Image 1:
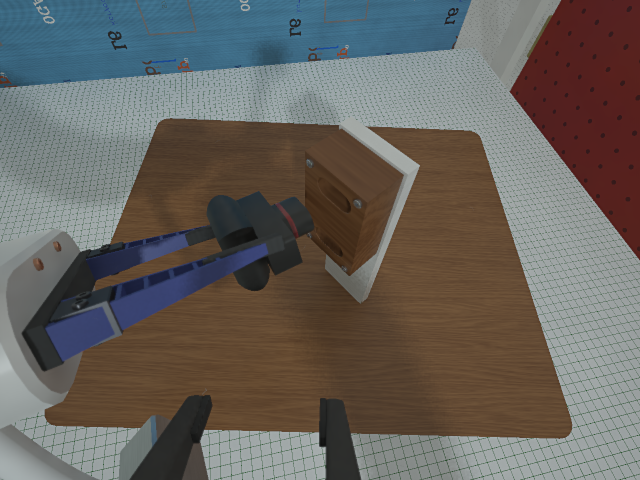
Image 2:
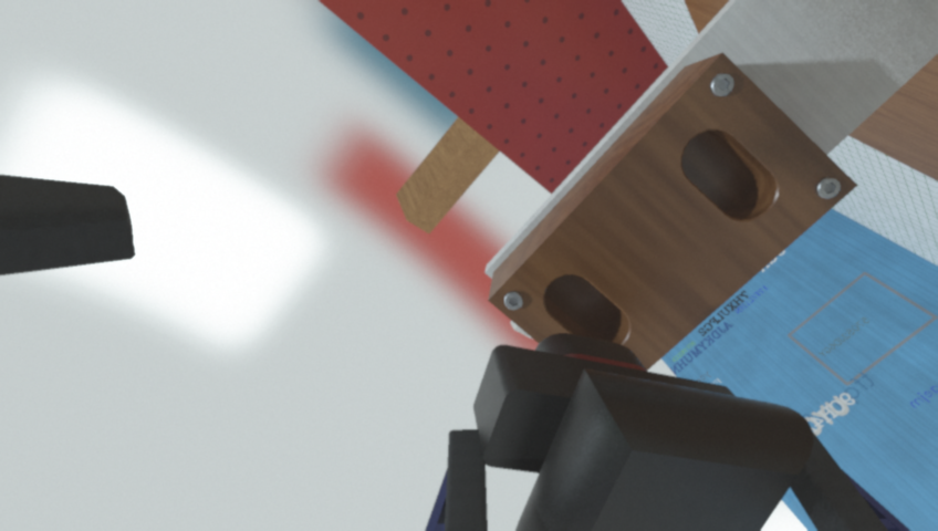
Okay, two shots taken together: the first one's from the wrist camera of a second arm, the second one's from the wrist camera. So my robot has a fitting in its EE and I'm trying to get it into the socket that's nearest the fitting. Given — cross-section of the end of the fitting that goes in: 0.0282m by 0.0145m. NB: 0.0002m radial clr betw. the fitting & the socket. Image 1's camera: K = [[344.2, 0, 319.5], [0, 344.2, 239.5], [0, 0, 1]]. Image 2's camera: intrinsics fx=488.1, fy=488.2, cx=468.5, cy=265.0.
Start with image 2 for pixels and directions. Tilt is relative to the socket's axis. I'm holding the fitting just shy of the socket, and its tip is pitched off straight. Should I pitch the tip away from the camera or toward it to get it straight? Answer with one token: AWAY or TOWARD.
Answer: AWAY
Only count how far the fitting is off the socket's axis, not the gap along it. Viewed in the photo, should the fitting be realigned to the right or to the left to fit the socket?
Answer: Right
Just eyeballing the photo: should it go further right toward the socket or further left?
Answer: It should go further right.
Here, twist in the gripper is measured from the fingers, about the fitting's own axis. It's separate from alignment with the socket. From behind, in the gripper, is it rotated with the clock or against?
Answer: with
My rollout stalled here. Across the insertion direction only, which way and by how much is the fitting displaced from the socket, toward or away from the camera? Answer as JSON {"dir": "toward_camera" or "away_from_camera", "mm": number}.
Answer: {"dir": "away_from_camera", "mm": 2.0}
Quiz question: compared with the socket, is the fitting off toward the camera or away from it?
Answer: Away from it
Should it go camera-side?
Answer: Yes.
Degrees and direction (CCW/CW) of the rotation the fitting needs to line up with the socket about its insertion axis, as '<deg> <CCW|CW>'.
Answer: 25 CW
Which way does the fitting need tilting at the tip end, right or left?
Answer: Right
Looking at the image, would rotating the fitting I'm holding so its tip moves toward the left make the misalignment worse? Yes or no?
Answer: Yes
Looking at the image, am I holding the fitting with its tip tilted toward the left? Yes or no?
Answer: Yes
